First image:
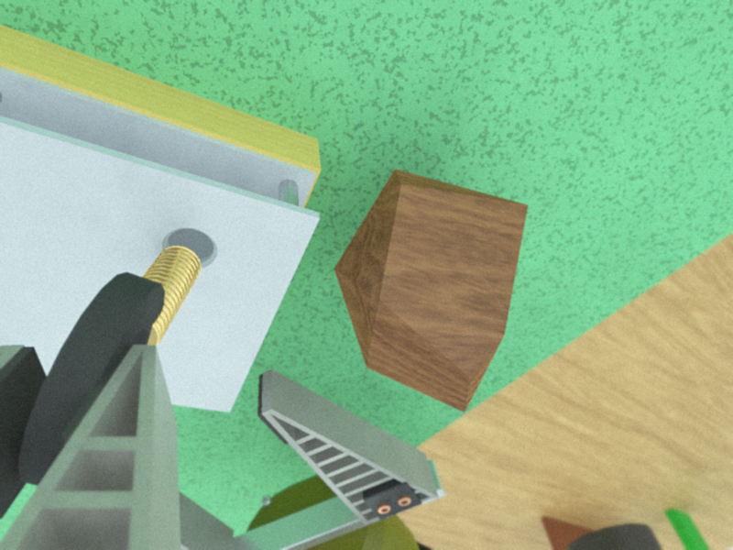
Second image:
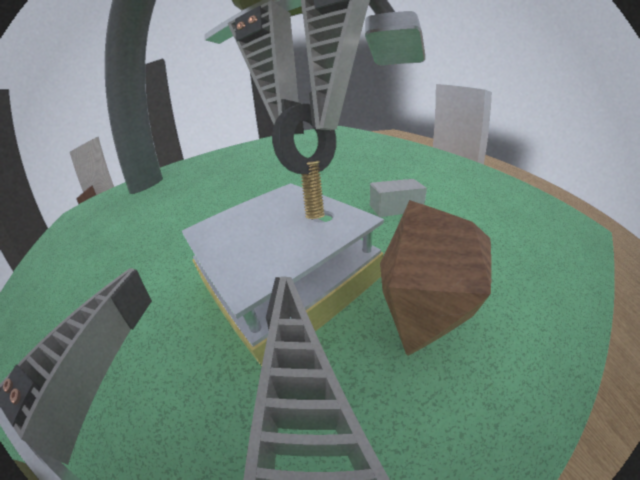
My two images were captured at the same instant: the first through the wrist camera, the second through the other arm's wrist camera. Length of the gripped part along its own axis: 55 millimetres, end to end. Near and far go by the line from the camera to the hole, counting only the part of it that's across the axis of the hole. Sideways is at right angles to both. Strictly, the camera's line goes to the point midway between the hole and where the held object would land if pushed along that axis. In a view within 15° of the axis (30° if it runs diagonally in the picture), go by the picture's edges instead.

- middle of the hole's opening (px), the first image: [190, 249]
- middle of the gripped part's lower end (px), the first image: [180, 263]
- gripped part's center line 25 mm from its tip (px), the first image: [136, 328]
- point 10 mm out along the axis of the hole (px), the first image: [183, 278]
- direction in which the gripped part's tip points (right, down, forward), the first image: [0.00, -0.49, 0.87]
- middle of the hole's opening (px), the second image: [322, 216]
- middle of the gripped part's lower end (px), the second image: [315, 216]
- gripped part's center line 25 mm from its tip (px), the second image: [309, 166]
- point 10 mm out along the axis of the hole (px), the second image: [321, 198]
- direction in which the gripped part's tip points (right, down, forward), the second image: [0.10, 0.92, 0.37]
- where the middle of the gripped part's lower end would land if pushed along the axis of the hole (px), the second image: [315, 218]
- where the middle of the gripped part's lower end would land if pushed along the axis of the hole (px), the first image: [181, 260]

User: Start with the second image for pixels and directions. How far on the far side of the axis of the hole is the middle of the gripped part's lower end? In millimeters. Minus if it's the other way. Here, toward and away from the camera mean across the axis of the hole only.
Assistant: -1.6

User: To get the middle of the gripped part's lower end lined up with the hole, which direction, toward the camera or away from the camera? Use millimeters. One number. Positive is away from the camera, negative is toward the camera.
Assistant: 1.6

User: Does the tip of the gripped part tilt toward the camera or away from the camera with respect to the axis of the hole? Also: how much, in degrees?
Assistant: 13.2° toward

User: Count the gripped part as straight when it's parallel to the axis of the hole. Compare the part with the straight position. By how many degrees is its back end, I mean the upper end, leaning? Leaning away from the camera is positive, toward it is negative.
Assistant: +13.2°

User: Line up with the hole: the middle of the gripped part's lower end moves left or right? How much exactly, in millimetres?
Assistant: 3.7 mm right

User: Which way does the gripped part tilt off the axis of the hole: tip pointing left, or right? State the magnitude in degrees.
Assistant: 1.0° right

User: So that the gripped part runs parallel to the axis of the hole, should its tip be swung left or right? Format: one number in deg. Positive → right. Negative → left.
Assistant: -1.0

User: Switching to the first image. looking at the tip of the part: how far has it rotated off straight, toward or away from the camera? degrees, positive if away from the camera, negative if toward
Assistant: +8.0°

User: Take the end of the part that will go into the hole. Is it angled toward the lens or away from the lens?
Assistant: Away from the lens
